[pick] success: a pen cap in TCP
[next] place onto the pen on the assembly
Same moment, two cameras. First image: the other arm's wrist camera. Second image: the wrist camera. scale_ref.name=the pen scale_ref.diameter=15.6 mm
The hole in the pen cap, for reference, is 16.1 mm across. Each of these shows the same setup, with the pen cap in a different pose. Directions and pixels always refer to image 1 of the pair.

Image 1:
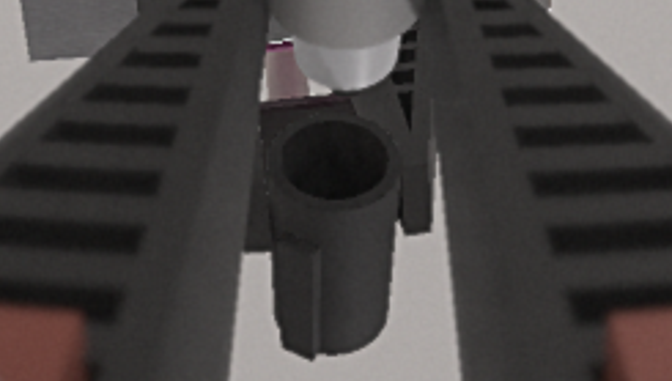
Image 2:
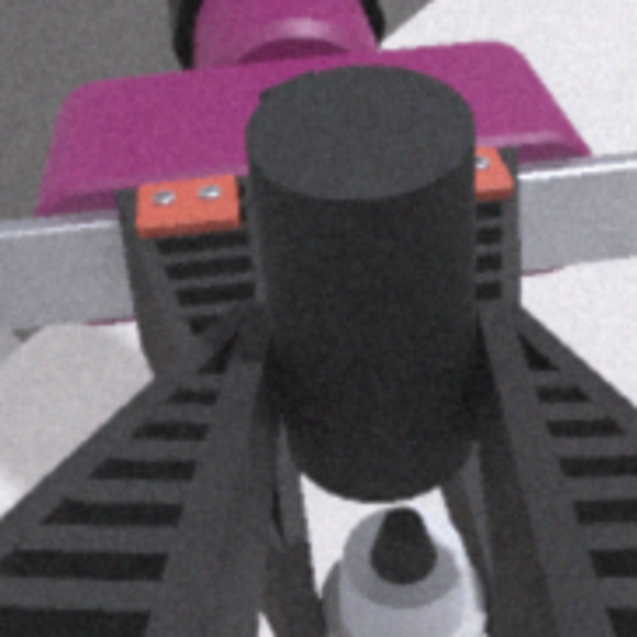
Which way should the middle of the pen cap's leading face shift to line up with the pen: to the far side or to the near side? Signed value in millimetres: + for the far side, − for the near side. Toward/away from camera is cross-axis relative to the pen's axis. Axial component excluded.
4.3

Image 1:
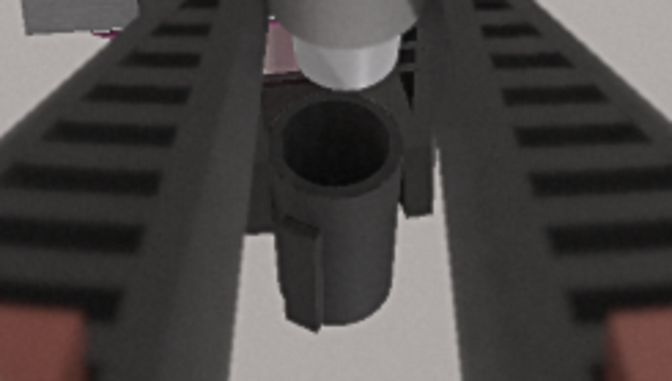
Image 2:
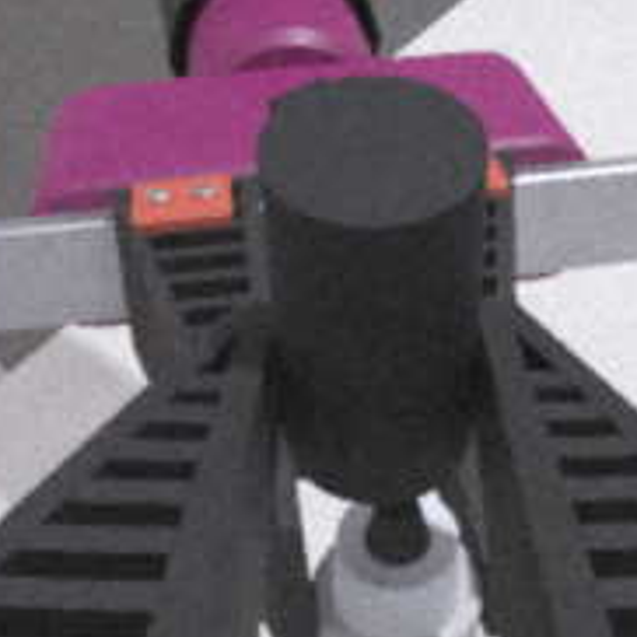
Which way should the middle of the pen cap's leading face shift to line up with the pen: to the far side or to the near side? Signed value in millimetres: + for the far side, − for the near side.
3.6

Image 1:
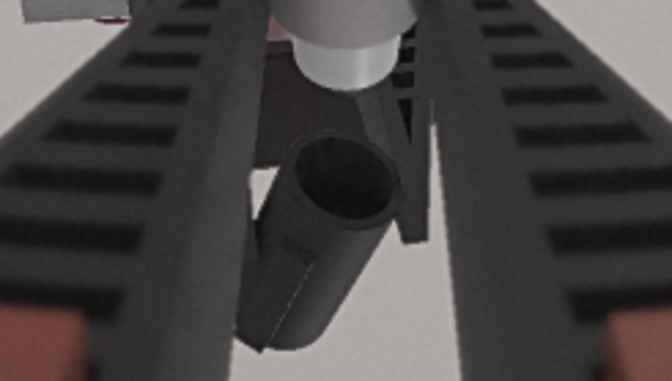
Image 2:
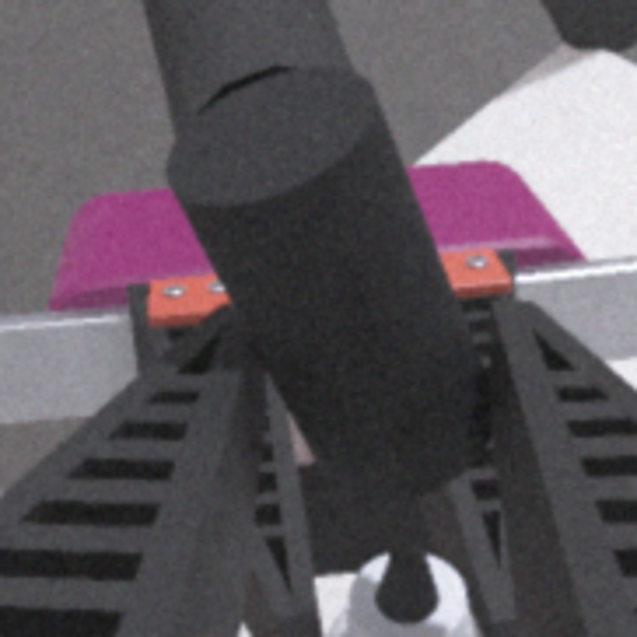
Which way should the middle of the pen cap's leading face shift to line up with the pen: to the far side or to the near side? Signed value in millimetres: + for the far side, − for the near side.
1.7

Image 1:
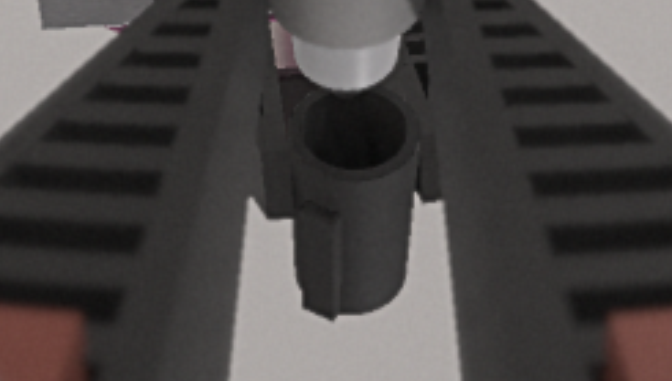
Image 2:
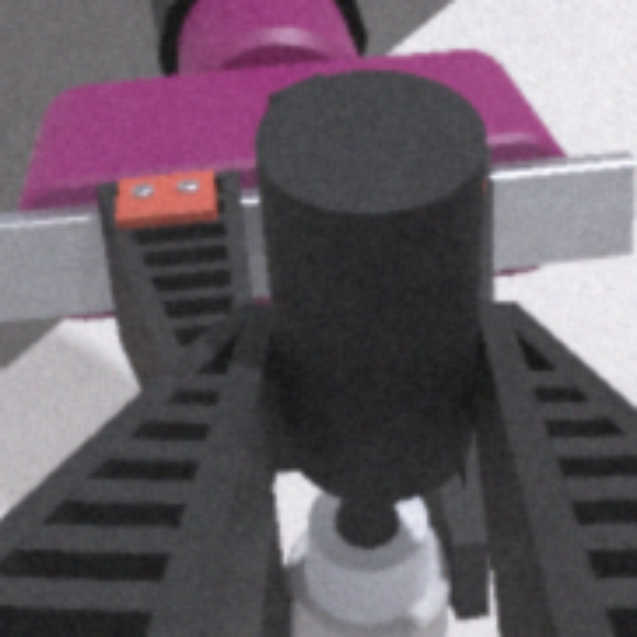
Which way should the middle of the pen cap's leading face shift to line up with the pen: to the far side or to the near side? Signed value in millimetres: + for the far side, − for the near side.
-1.2
